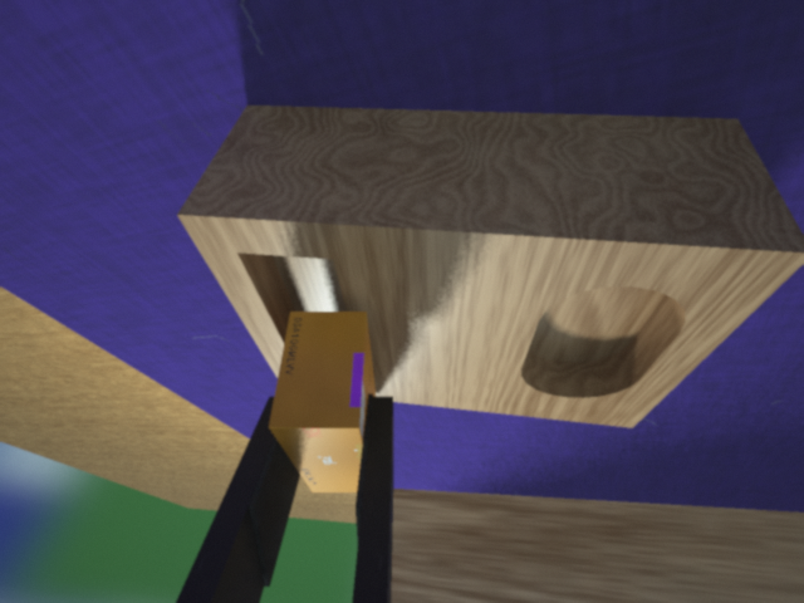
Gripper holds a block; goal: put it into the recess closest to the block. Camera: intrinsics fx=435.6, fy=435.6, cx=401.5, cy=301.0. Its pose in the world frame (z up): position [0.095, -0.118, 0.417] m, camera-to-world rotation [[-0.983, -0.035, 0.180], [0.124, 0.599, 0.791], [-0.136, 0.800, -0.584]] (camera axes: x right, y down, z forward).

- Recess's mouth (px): [312, 327]
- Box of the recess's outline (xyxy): [237, 252, 364, 378]
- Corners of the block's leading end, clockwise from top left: [290, 311], [366, 311], [376, 402], [322, 402]
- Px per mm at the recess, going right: 3.9
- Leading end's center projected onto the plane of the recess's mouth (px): [343, 355]
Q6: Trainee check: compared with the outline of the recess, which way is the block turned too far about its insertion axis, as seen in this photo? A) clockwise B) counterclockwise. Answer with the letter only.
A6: A
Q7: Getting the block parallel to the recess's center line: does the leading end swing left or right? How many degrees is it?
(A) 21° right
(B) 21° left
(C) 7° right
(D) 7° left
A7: C
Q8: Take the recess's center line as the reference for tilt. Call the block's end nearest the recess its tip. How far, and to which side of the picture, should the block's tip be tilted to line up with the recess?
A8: 7° to the right
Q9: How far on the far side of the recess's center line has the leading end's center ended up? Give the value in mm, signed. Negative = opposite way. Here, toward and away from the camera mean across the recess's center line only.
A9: 10.8
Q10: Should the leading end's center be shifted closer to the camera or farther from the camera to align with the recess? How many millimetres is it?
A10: Closer, 10.8 mm
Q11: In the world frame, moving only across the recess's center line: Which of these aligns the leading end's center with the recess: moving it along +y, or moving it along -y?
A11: -y
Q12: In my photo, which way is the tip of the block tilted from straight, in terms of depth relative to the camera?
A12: Away from the camera
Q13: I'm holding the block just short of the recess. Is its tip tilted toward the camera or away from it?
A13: Away from the camera.
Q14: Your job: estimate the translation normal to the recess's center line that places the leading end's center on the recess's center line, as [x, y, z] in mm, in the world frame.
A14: [5.0, -13.7, 0.0]
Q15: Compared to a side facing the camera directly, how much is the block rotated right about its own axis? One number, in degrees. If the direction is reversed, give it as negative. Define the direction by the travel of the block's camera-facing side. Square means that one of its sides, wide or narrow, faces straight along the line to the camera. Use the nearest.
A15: -9
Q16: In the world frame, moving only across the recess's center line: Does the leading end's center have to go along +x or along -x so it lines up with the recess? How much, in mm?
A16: +x, 5.0 mm
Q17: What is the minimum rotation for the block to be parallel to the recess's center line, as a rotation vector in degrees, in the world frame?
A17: [0, 8, 0]
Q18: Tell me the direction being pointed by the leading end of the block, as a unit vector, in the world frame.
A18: [0.14, -0.01, -0.99]
